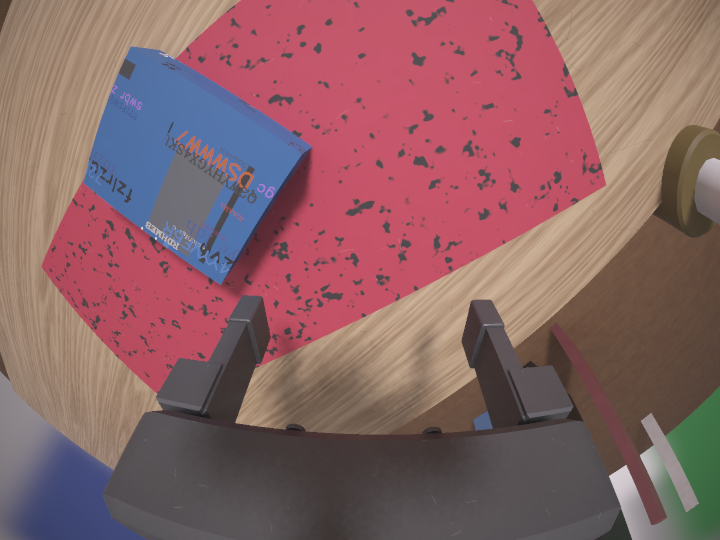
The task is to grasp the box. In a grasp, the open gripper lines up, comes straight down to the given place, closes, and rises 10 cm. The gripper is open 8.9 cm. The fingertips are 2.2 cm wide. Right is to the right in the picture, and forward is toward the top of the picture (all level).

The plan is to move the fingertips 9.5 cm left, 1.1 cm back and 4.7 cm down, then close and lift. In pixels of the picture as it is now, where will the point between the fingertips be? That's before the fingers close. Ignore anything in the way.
(215, 282)

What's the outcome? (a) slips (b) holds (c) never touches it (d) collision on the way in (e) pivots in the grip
a

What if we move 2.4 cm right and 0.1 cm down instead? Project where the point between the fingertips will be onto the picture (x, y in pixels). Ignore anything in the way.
(421, 321)

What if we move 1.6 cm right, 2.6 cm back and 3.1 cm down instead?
(395, 323)

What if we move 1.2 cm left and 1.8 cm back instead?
(339, 350)

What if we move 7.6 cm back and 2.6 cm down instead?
(365, 387)

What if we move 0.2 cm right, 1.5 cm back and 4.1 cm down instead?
(370, 297)

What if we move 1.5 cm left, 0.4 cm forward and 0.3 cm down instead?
(331, 309)

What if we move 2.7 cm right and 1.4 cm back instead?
(424, 346)

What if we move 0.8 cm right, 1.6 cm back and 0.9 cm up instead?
(384, 362)
